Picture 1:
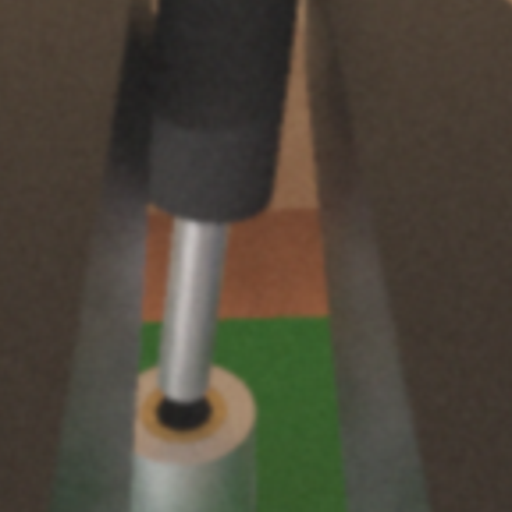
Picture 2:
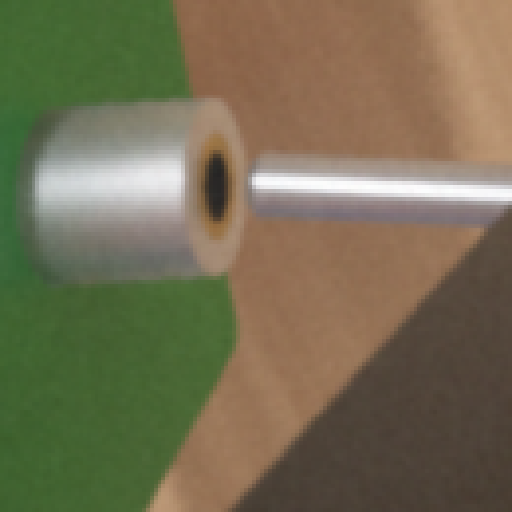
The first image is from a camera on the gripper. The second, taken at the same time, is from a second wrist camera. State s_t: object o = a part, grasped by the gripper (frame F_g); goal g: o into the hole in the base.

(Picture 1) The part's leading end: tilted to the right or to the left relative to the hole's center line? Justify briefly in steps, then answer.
Leading end at [182, 388]
30 mm back along its center line: [224, 35]
If it were straight, that would be at [170, 35]
The difference has a component of 53.8 px to the right
At about 14.45 px/mm, that's 53.8 / 14.45 = 3.7 mm
Its back end leans asin(3.7 / 30) = 7° that way, so its leading end points to the left
Answer: left
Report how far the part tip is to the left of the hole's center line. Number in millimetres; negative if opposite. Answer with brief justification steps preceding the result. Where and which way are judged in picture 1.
Leading end at [182, 388], hole at [183, 411]
Gap along the axis ≈ 2.3 mm
Pushed straight in, it lands at [183, 412]
Its miss has a component of 0.5 px to the left
Scale that way ≈ 13.17 px/mm
Offset = 0.5 / 13.17 = 0.0 mm
Answer: 0.0
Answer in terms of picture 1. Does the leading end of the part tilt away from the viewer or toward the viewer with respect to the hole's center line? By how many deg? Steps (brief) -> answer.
If it were straight, the part would be seen about 49° from end-on
It's seen about 49° from end-on
Its back end leans 49 - 49 = 0°
Answer: 0 deg
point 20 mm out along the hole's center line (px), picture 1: [176, 186]
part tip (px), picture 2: [252, 184]
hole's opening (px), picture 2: [216, 186]
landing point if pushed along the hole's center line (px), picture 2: [215, 186]
